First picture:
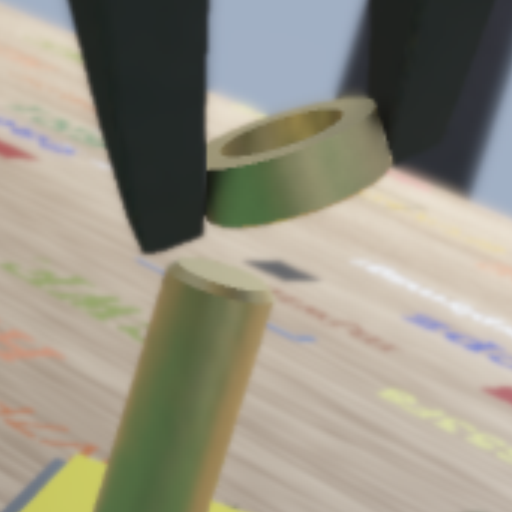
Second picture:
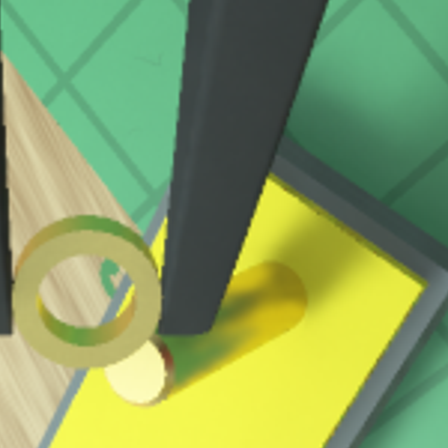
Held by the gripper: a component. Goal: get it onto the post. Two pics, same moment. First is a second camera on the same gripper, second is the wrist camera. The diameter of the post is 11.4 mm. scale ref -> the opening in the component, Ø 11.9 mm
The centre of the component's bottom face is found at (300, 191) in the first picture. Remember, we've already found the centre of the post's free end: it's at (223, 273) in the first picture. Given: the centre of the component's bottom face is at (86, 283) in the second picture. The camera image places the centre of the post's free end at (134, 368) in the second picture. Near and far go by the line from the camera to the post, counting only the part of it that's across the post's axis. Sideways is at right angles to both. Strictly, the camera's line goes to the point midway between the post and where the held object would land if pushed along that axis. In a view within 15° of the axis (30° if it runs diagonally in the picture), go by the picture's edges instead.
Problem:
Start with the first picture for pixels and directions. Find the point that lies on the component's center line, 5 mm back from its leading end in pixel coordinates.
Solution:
(283, 141)

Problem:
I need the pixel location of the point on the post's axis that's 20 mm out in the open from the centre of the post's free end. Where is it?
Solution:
(281, 83)

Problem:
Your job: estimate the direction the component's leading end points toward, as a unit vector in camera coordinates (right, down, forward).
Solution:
[0.30, 0.92, 0.24]

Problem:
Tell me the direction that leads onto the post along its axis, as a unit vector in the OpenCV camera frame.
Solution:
[-0.29, 0.94, 0.18]

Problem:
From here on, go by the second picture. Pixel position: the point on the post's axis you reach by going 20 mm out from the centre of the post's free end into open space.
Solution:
(48, 412)

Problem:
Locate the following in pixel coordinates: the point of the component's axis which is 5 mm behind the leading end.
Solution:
(86, 298)

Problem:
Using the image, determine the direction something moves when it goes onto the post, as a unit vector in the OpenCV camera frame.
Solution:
[0.56, -0.25, 0.79]

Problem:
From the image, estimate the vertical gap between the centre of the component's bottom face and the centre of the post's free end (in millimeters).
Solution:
12.7 mm

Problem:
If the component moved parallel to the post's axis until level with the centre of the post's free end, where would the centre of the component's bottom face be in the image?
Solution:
(139, 261)

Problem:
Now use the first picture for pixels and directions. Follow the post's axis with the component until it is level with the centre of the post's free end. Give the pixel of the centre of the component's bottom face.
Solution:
(260, 320)

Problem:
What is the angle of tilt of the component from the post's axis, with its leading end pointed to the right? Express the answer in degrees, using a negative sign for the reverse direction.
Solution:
34

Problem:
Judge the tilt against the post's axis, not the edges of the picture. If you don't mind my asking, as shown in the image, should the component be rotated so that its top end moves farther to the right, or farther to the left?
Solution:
Its top end should move 34° farther to the right.

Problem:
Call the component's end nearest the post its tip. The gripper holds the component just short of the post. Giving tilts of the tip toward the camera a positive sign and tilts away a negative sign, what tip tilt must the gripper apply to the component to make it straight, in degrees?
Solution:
+7°

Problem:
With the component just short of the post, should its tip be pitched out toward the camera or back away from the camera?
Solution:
Out toward the camera

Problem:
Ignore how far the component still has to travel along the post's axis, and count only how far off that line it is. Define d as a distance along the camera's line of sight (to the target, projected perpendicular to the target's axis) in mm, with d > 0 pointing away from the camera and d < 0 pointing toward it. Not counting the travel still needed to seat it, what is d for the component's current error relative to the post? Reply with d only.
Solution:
-14.0

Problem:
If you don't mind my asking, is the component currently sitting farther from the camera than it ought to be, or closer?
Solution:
closer

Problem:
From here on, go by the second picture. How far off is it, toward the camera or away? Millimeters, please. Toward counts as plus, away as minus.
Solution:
+8.0 mm

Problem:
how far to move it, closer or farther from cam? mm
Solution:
farther, 8.0 mm
